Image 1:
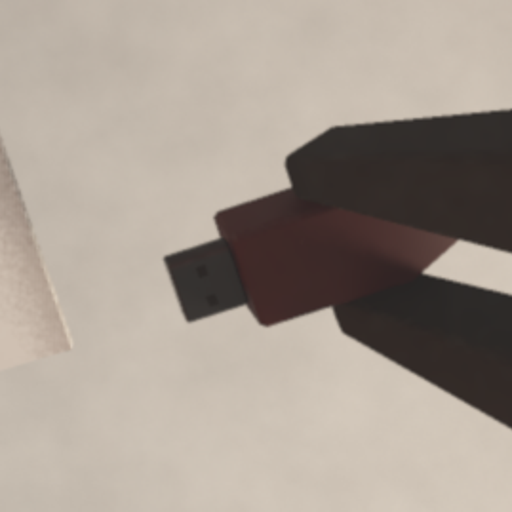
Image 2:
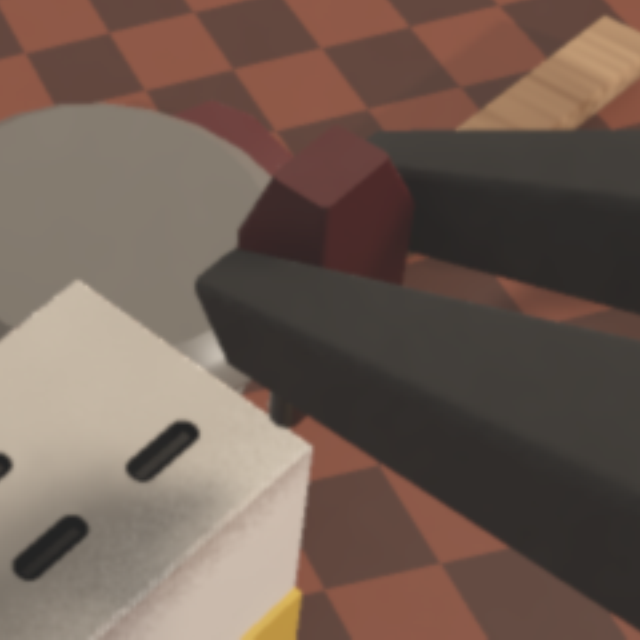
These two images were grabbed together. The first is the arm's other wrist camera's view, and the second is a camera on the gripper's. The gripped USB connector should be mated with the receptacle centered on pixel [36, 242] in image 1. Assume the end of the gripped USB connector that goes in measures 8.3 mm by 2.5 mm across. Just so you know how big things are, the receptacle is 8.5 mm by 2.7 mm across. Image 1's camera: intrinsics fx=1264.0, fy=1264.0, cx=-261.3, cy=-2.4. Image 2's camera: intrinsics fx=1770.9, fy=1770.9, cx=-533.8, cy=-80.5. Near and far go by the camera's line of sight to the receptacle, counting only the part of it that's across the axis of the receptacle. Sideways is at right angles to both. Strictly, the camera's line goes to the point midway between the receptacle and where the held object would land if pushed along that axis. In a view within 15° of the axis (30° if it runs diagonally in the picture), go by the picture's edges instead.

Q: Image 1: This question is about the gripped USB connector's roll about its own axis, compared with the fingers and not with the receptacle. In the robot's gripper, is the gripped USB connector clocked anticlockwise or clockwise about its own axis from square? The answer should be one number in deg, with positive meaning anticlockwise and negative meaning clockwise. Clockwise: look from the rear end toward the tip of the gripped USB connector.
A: 0
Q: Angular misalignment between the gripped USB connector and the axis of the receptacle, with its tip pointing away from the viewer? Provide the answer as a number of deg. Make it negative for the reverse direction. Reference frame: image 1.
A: 1
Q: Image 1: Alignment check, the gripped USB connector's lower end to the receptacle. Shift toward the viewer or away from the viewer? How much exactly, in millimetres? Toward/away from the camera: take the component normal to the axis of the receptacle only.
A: away, 5.8 mm
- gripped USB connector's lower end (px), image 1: (174, 290)
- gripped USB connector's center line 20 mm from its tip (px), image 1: (353, 232)
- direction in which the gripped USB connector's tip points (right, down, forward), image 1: [-0.93, 0.35, 0.14]
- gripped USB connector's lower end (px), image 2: (307, 397)
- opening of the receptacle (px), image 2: (162, 450)
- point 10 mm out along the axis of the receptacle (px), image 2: (165, 384)
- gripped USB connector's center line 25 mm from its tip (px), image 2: (326, 204)
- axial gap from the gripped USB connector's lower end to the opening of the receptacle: 12.4 mm
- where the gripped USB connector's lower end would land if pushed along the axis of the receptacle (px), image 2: (296, 481)
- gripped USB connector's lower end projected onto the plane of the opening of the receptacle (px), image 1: (66, 323)
